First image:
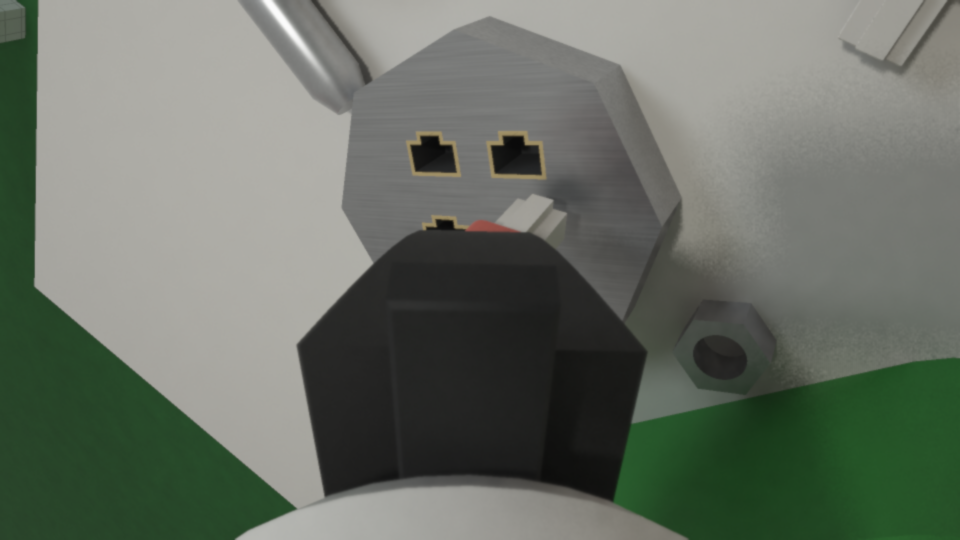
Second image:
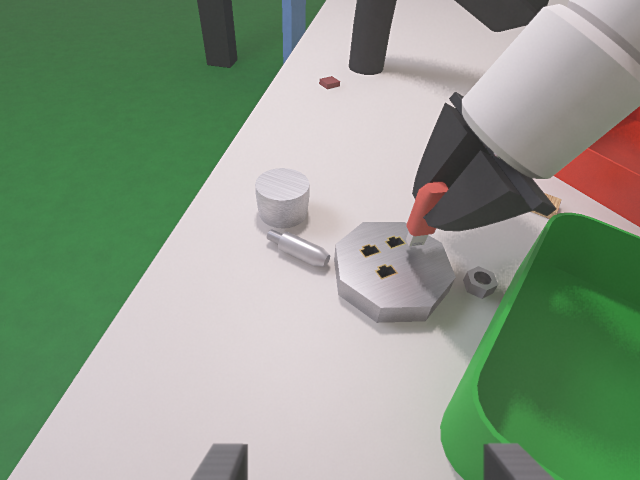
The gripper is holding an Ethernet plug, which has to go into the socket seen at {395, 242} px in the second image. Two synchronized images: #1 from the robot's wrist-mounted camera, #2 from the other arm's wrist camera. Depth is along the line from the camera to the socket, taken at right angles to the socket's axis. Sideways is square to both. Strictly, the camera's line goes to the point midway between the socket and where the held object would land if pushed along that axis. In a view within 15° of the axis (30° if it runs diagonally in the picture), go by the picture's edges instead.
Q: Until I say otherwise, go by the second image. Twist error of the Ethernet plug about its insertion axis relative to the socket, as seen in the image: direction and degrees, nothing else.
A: clockwise 14°
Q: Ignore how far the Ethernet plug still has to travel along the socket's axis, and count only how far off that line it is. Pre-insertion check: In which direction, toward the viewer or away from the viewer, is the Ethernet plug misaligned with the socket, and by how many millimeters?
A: Toward the viewer, 2 mm
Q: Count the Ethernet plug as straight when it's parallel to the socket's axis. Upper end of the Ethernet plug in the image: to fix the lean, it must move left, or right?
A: left
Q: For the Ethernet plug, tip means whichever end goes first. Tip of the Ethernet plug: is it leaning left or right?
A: Left.
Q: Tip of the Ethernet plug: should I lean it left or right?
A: Right.
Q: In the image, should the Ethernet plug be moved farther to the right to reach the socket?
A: No
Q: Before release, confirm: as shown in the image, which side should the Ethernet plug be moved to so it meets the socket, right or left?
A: Left
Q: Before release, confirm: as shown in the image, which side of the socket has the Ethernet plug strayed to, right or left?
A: Right
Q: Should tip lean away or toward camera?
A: toward
